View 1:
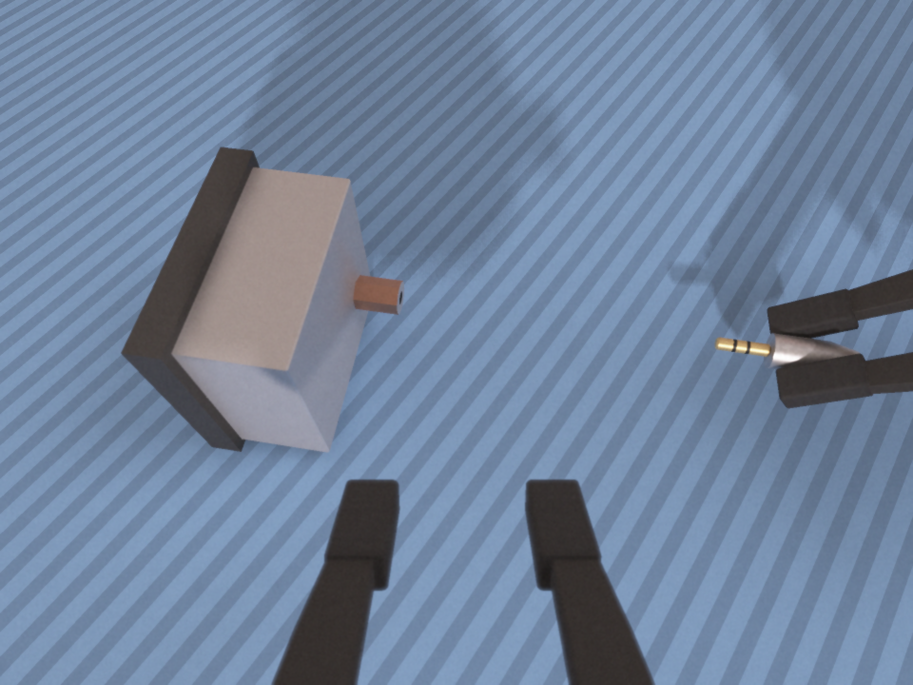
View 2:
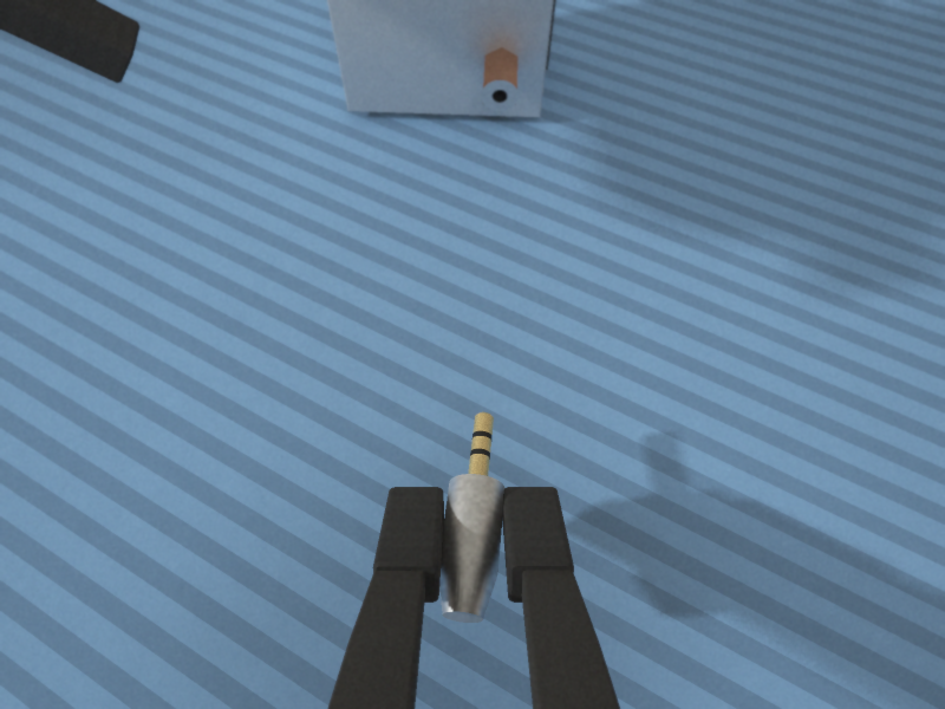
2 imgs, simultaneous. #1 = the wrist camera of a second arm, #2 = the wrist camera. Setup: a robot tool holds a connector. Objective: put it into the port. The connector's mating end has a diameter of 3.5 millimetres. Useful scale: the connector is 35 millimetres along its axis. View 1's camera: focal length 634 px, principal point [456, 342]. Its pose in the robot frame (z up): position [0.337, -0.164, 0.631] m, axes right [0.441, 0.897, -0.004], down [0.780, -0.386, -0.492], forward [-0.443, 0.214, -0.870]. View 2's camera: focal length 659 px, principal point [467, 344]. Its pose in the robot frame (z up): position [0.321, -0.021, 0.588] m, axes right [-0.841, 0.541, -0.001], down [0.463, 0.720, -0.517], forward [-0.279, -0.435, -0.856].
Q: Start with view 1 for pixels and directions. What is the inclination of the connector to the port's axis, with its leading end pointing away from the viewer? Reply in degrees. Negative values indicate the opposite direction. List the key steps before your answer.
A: If it were straight, the connector would be seen about 107° from end-on
It's seen about 101° from end-on
Its back end leans 107 - 101 = 6° toward the viewer, so its leading end points away from the viewer
Final answer: 6
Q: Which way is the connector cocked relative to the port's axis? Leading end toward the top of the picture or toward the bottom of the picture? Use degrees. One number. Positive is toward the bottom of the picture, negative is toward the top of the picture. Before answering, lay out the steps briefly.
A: Leading end at [715, 343]
20 mm back along its center line: [793, 354]
If it were straight, that would be at [790, 353]
The difference has a component of 0.4 px toward the bottom of the picture
At about 3.69 px/mm, that's 0.4 / 3.69 = 0.1 mm
Its back end leans asin(0.1 / 20) = 0° that way
Final answer: 0
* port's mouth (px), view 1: [400, 297]
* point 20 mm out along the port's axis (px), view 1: [469, 307]
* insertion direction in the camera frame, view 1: [-0.99, -0.14, 0.08]
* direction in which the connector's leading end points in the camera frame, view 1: [-0.97, -0.15, 0.19]
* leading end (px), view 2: [484, 415]
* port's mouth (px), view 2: [499, 96]
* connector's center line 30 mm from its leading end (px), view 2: [466, 580]
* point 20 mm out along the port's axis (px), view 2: [497, 151]
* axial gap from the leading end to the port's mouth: 88.9 mm
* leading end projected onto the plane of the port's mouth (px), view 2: [497, 95]
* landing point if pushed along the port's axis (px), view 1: [400, 299]
